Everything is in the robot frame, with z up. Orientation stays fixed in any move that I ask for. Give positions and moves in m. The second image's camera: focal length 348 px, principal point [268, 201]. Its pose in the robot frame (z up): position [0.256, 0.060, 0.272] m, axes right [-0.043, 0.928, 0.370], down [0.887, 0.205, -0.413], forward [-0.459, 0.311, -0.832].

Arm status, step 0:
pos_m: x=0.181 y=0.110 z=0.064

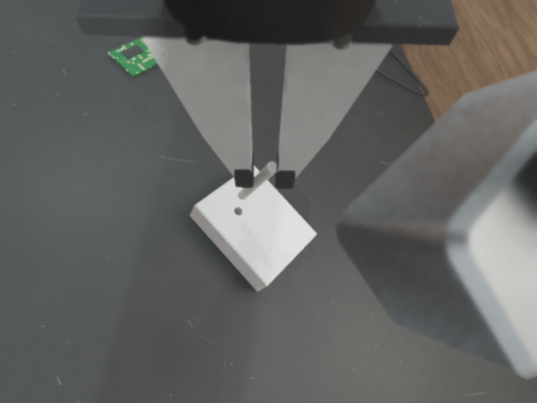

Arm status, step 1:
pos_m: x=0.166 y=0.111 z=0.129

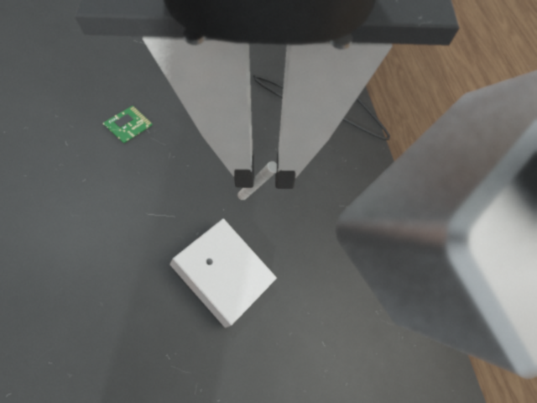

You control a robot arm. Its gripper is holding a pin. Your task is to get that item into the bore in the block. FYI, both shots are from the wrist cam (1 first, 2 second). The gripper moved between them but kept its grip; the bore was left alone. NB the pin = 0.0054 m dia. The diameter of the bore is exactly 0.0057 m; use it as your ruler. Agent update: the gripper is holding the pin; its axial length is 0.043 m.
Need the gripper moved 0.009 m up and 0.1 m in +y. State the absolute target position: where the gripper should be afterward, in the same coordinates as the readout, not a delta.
x=0.166 y=0.211 z=0.138
